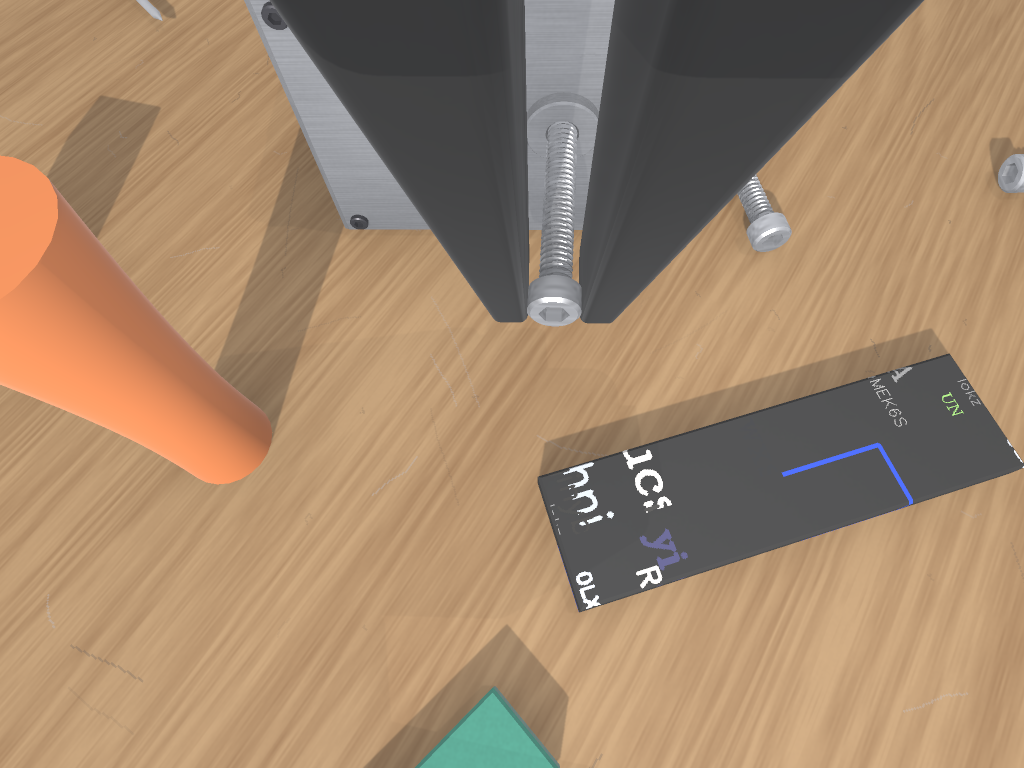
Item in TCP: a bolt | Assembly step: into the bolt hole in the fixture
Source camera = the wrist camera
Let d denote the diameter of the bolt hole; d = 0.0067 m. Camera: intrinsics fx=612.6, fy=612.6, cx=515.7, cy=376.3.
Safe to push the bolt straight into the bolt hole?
No. Swing the bolt's tail end 2.2 deg to the right, pivoting on its tip. Shift the bolt 0.9 mm further from the camera. Then push it straight in.

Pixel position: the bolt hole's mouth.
(562, 134)

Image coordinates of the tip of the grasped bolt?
(562, 131)

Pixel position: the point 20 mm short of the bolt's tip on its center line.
(558, 212)

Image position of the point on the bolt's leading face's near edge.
(562, 120)

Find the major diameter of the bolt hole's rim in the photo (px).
34

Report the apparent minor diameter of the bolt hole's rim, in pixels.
26

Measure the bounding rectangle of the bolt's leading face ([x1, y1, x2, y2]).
[548, 120, 577, 142]

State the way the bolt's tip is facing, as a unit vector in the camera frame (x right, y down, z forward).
[0.07, -0.91, 0.42]

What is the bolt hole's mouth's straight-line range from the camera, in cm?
13.2 cm

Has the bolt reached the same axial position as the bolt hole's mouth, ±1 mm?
Yes

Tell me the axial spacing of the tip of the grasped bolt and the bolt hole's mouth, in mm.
0.3

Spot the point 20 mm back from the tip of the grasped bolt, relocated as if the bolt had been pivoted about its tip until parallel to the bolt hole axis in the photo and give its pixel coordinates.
(562, 212)

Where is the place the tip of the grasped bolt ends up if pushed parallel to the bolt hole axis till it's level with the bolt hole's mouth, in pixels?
(562, 130)
